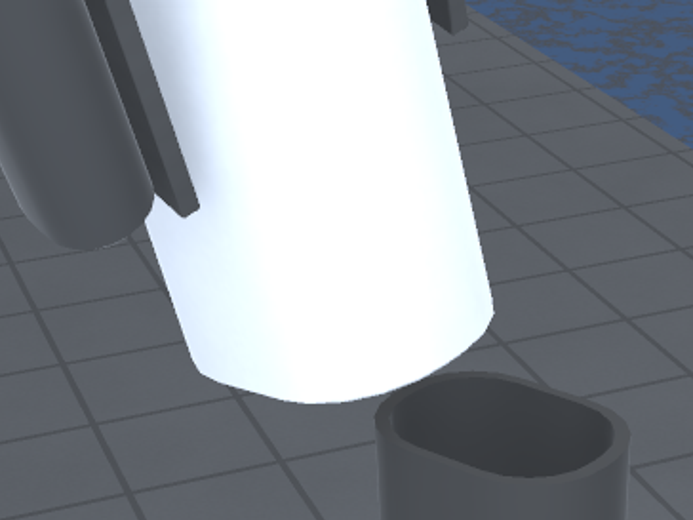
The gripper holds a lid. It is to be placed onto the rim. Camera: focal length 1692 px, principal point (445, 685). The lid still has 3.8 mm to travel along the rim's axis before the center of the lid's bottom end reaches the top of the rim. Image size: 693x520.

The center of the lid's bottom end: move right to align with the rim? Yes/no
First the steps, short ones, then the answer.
Leading end at (341, 332), rim at (501, 424)
Gap along the axis ≈ 3.8 mm
Pushed straight on, it lands at (343, 375)
Its miss has a component of 155.5 px left
Scale that way ≈ 12.47 px/mm
Offset = 155.5 / 12.47 = 12.5 mm
=> Yes

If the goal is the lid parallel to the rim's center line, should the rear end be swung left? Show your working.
Leading end at (341, 332)
20 mm back along its center line: (272, 90)
If it were straight, that would be at (325, 82)
The difference has a component of 53.7 px left
At about 13.52 px/mm, that's 53.7 / 13.52 = 4.0 mm
Its rear end leans asin(4.0 / 20) = 12° that way, so its leading end points right
=> No

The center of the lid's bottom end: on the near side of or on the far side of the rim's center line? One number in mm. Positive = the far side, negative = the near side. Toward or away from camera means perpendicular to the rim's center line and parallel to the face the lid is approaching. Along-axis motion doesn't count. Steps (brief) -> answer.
Leading end at (341, 332), rim at (501, 424)
Gap along the axis ≈ 3.8 mm
Pushed straight on, it lands at (343, 375)
Its miss has a component of 54.4 px to the far side
Scale that way ≈ 5.75 px/mm
Offset = 54.4 / 5.75 = 9.5 mm
=> 9.5

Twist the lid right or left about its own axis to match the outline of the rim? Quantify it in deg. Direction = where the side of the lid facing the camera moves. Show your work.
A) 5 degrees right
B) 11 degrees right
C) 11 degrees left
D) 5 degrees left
Across its leading end, its midline runs from (249, 393) to (426, 275)
Matched to the rim, that would run from (257, 395) to (418, 274)
So it's rolled about 5° left
=> A

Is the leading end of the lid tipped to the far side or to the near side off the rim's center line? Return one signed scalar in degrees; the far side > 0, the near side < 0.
1
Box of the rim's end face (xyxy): [375, 371, 630, 484]
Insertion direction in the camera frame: [0.02, 0.80, 0.60]
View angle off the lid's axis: 66 degrees
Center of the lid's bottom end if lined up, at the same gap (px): (501, 380)
